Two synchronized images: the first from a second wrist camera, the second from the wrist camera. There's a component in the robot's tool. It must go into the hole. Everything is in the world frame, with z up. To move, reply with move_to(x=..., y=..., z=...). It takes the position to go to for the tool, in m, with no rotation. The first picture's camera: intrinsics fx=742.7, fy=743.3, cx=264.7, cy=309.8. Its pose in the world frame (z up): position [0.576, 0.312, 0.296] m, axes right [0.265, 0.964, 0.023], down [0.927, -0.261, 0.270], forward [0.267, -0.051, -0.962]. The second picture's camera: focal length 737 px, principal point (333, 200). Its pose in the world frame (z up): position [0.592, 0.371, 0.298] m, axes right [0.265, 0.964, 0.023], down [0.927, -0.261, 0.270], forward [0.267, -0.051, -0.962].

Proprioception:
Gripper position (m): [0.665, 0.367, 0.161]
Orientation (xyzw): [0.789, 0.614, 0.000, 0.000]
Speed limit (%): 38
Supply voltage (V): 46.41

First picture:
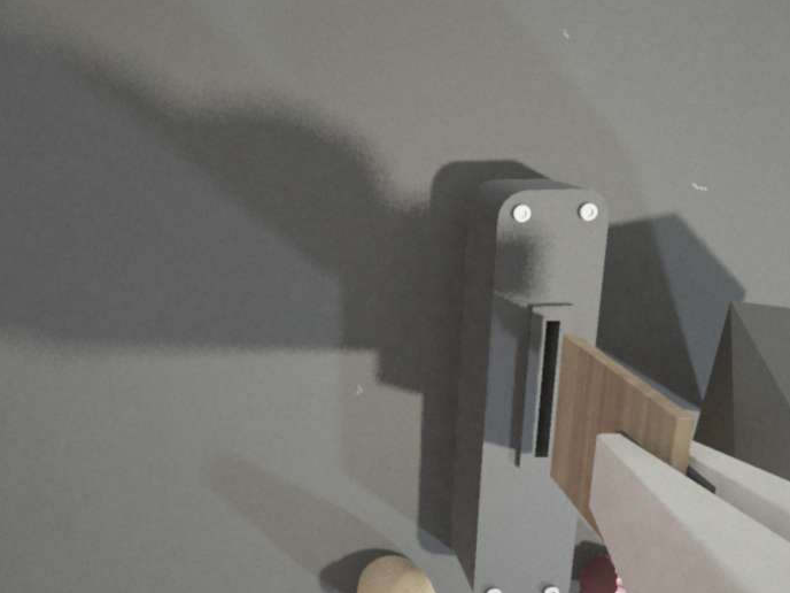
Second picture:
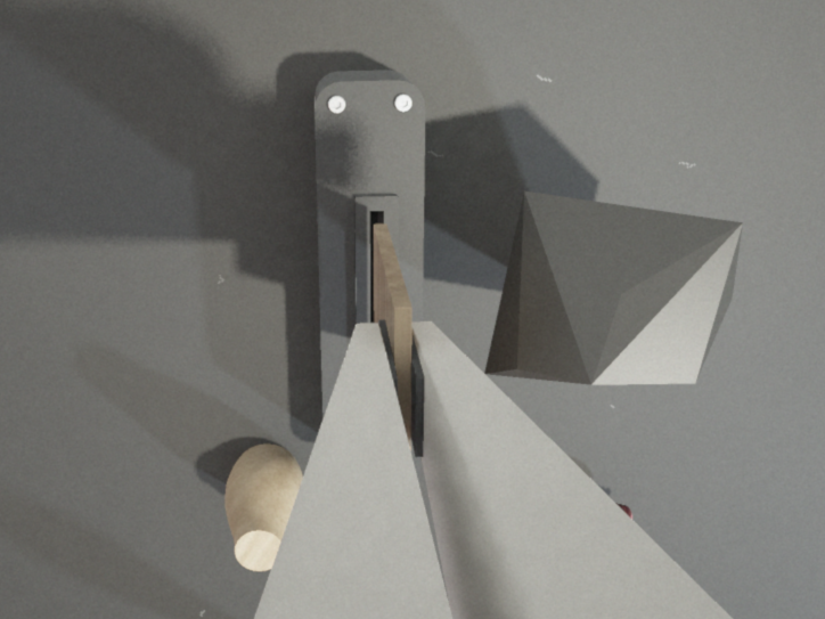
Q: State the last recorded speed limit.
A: 38%
